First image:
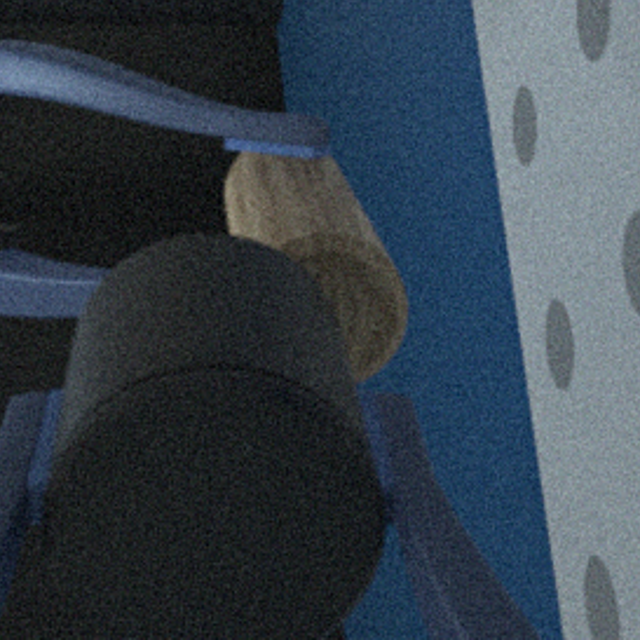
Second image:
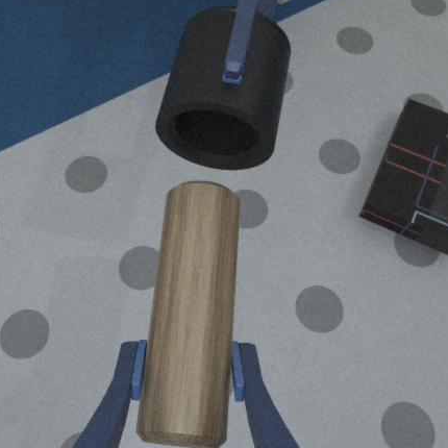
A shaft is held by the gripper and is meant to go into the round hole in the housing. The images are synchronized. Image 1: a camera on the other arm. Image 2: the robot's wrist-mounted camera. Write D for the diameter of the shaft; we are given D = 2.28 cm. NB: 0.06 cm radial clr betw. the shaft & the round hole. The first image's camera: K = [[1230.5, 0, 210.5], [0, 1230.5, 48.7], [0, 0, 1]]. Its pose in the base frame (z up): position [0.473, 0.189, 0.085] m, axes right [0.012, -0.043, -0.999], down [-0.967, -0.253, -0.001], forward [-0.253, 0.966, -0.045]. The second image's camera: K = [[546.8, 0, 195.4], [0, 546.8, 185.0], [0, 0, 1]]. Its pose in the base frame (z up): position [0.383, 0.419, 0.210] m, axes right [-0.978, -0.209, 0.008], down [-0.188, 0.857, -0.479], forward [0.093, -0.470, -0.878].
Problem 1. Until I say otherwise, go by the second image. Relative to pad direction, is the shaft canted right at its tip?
Yes
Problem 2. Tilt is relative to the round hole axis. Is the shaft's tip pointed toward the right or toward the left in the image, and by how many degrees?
Toward the left, 7°
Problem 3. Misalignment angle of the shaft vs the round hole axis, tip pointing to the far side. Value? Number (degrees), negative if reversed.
1
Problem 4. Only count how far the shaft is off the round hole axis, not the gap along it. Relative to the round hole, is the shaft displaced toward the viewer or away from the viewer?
Away from the viewer
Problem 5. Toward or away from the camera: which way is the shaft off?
Away from the camera
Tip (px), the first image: (327, 317)
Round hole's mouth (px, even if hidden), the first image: (208, 359)
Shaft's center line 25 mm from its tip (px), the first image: (308, 261)
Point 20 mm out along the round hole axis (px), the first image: (206, 290)
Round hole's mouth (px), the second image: (214, 139)
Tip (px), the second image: (203, 195)
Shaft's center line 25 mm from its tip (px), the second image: (196, 273)
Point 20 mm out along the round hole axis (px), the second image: (199, 200)
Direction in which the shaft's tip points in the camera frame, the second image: [0.09, -0.88, 0.46]
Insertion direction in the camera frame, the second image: [0.21, -0.87, 0.45]
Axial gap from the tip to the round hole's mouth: 10 mm
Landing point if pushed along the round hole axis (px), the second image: (210, 166)
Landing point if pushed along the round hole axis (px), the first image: (336, 354)
